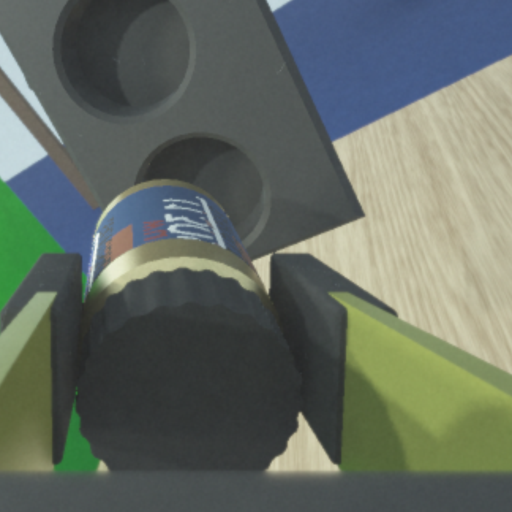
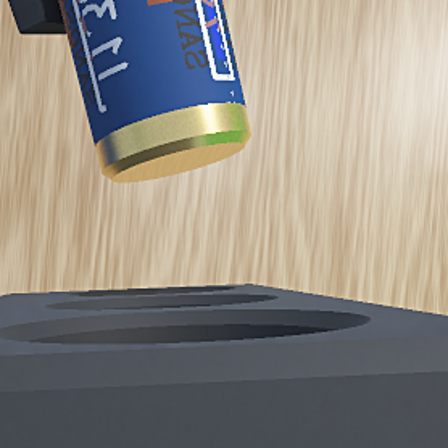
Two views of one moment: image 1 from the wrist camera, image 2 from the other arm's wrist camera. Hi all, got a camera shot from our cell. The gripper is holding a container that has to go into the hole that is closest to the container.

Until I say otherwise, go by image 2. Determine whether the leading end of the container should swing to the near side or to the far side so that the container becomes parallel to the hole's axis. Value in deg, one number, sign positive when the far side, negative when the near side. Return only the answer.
2

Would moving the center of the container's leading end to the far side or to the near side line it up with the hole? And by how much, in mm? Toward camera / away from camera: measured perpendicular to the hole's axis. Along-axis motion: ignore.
Far side, 1.4 mm

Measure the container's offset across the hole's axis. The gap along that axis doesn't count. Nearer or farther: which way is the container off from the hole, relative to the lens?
Nearer
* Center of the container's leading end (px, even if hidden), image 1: [163, 244]
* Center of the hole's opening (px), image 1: [200, 199]
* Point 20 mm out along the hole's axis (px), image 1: [195, 225]
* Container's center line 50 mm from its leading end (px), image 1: [180, 351]
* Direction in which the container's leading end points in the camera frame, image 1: [0.00, -0.30, 0.96]
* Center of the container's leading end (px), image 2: [178, 163]
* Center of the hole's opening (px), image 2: [151, 291]
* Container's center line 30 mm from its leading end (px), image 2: [147, 30]
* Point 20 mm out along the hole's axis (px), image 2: [148, 205]
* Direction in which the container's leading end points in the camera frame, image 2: [0.24, 0.96, 0.13]
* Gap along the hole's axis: 29.0 mm
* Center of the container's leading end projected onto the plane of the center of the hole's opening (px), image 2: [182, 290]
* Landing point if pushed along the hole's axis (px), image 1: [176, 204]

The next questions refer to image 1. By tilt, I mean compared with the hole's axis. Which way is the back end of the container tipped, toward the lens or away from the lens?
Toward the lens
